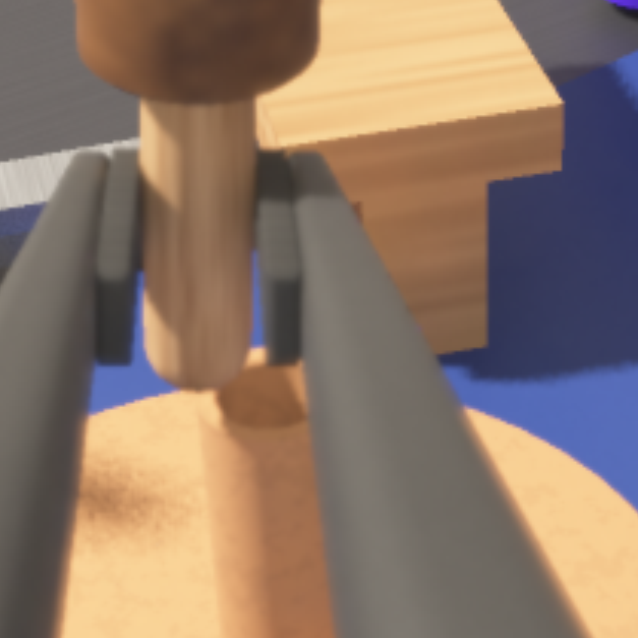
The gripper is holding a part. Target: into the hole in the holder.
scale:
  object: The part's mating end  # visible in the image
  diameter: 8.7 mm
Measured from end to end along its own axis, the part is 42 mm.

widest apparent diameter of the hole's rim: 108 px
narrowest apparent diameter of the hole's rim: 67 px
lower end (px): [198, 380]

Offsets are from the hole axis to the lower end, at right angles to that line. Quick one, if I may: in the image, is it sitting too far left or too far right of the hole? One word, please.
left

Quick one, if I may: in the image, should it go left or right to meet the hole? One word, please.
right
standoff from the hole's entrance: 4 mm
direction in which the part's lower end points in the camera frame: [0.00, 0.83, 0.56]

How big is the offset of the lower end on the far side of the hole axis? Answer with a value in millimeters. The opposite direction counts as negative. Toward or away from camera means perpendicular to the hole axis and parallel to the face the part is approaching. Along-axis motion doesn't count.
-2

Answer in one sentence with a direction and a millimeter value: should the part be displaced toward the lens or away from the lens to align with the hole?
It should be displaced 2 mm away from the lens.
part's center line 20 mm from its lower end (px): [198, 175]

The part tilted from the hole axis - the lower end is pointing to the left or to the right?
left

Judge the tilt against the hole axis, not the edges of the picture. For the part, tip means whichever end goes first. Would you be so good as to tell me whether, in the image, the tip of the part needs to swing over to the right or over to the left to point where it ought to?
It needs to swing 5° over to the right.
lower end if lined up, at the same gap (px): [268, 357]
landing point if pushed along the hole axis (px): [201, 415]
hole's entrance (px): [271, 392]
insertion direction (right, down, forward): [0.08, 0.83, 0.55]

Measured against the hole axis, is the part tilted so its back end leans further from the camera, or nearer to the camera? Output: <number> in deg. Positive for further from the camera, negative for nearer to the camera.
-1
